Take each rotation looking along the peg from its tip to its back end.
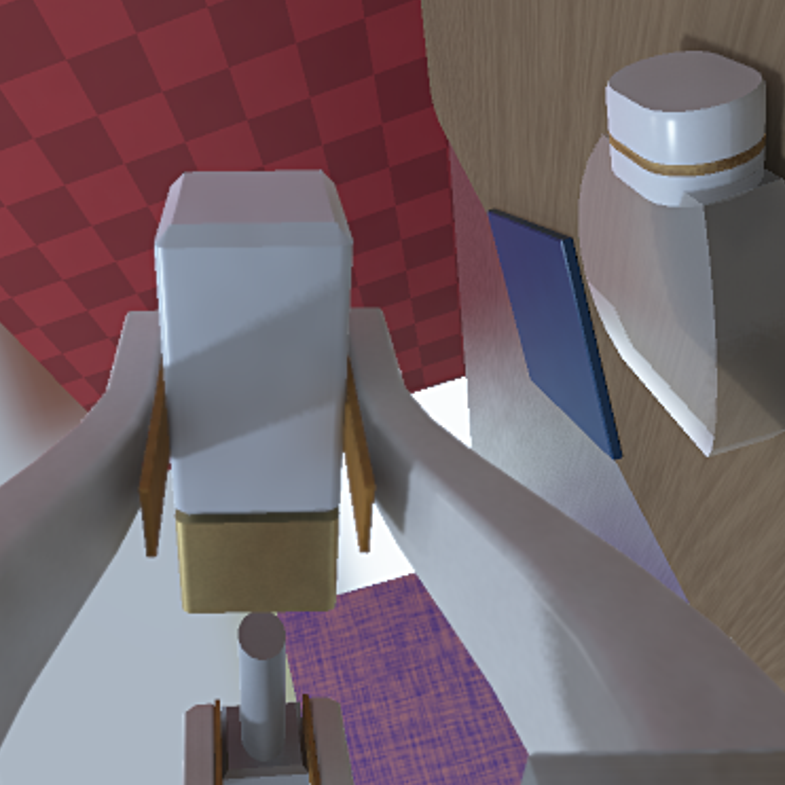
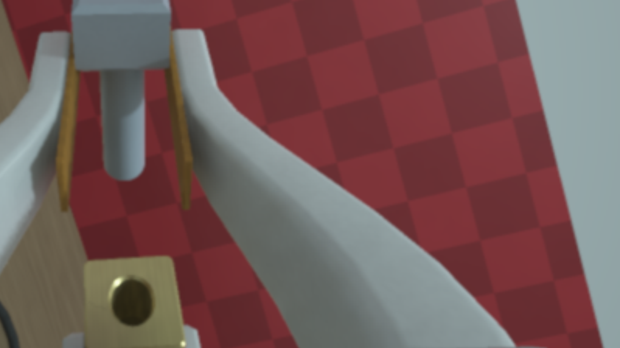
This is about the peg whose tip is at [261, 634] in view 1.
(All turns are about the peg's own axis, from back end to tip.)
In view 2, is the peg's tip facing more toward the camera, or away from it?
away

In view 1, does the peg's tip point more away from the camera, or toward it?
toward
